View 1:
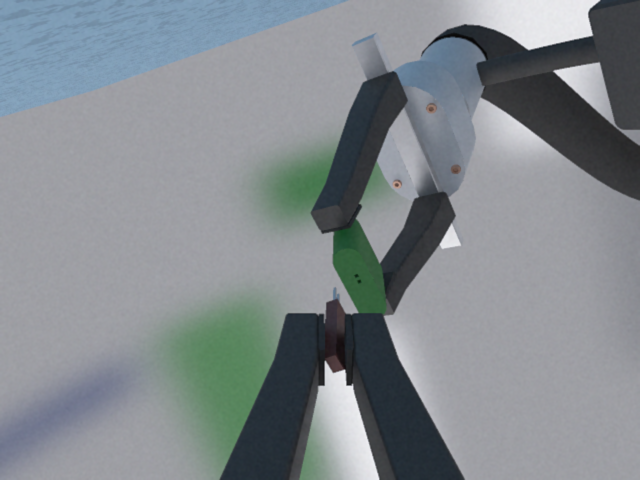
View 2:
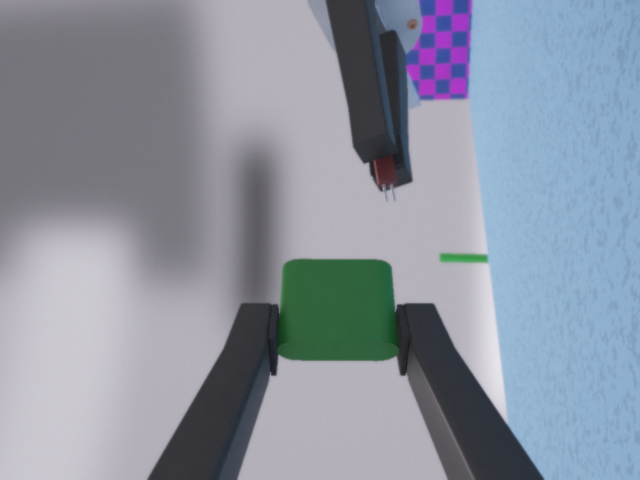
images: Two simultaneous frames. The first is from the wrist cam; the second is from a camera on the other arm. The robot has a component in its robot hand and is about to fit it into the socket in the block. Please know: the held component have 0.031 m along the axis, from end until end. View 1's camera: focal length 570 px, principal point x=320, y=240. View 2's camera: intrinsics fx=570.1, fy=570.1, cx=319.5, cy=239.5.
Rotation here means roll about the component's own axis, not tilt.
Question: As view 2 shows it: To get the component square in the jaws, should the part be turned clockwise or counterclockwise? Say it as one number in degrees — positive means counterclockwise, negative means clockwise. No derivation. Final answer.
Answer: +25
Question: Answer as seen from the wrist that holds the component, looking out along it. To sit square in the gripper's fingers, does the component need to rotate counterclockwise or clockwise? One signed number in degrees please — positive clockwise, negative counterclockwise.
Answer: +25
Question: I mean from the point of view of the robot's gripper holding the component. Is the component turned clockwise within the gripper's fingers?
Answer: no
